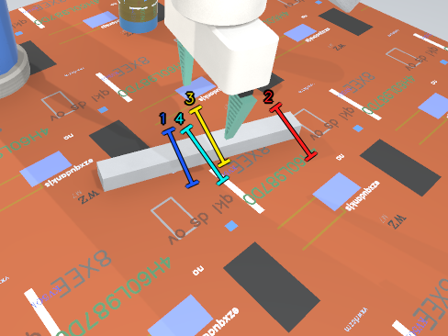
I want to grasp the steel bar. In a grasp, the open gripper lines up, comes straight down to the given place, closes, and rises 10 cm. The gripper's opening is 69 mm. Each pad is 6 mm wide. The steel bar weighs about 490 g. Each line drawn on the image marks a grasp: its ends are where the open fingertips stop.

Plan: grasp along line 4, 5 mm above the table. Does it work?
Yes.
